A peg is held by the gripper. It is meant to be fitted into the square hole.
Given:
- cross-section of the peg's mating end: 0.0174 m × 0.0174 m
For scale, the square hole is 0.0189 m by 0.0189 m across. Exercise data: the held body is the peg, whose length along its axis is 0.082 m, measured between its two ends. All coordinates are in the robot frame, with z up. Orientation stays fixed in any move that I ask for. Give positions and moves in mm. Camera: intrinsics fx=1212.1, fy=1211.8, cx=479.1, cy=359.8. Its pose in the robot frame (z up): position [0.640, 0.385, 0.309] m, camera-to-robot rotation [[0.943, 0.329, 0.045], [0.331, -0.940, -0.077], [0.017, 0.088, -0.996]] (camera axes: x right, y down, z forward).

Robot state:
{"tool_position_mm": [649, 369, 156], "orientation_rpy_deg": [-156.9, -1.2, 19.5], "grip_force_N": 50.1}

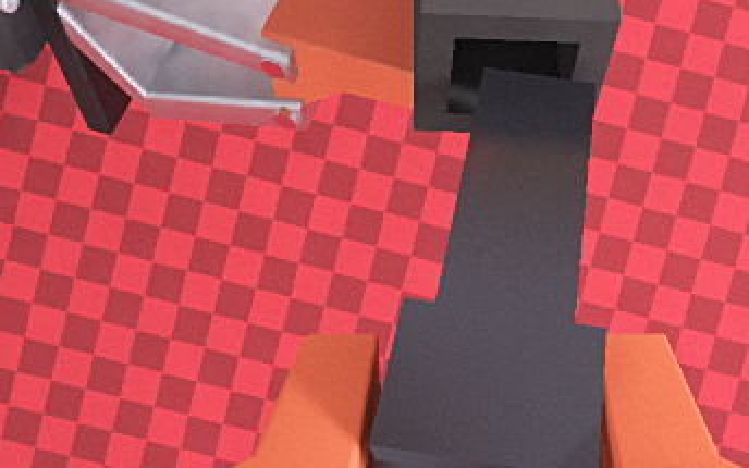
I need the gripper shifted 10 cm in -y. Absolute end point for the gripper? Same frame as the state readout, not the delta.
[649, 269, 156]
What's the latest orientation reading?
[-156.9, -1.2, 19.5]
